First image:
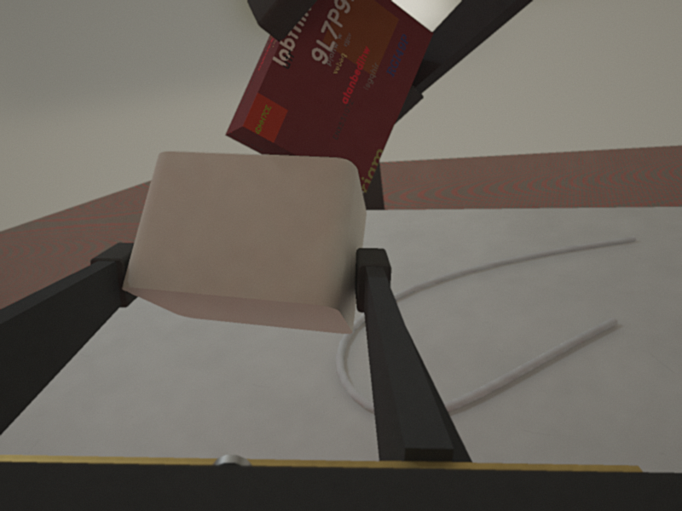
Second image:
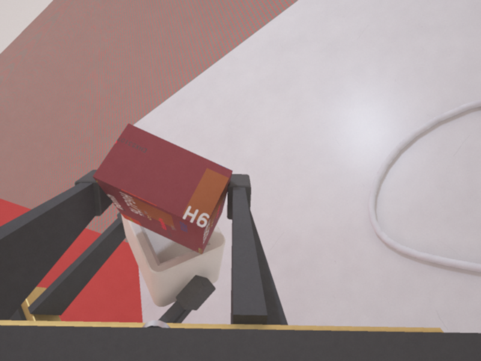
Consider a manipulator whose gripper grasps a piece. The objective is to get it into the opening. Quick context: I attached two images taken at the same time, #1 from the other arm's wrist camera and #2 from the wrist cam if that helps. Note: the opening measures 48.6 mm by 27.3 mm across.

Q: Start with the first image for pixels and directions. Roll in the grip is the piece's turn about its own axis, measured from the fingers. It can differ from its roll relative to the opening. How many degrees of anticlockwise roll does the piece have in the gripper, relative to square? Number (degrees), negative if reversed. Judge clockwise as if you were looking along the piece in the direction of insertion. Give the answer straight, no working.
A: -23
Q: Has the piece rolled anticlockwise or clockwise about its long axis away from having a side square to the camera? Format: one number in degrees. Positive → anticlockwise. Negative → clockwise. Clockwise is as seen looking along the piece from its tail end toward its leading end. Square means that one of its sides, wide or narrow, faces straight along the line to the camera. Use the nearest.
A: 16
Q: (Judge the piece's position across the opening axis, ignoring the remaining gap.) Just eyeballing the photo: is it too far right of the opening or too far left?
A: It's too far right.
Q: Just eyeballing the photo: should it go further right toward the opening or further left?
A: It should go further left.
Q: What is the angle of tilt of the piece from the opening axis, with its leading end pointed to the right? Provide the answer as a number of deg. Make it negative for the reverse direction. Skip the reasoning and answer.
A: -13
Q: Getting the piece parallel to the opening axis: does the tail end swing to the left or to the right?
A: Left
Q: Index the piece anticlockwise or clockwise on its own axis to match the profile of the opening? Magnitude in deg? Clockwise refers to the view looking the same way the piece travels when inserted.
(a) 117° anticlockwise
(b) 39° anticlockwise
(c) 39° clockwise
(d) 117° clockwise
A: c
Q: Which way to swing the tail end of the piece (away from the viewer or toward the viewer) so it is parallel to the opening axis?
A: Away
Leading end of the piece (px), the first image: (294, 163)
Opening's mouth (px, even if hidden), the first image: (274, 183)
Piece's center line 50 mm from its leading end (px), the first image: (349, 38)
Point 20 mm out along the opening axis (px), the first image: (283, 133)
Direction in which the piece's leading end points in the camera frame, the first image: [-0.39, 0.92, -0.06]
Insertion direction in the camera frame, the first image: [-0.12, 0.94, -0.30]
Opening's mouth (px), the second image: (166, 219)
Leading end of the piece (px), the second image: (174, 215)
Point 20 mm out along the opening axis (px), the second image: (165, 198)
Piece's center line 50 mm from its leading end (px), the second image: (167, 185)
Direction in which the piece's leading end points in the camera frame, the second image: [-0.12, 0.36, 0.93]
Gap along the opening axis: 0.0094 m
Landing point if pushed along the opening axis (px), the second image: (174, 224)
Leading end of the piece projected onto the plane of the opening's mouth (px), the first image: (290, 187)
